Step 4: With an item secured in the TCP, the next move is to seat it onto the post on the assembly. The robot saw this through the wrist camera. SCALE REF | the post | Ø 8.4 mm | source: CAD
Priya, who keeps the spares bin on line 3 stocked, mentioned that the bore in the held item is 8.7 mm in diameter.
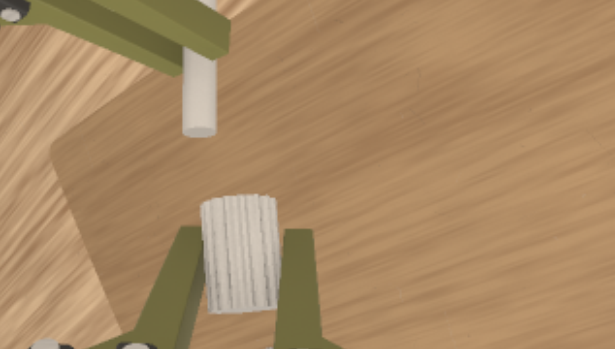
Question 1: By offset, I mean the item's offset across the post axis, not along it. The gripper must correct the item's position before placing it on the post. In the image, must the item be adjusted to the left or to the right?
To the left
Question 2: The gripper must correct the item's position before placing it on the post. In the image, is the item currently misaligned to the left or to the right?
To the right
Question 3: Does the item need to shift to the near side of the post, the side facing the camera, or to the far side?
far
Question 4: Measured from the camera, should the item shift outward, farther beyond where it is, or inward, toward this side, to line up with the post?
Outward
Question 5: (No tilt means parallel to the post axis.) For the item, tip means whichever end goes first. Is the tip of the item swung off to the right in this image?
No.
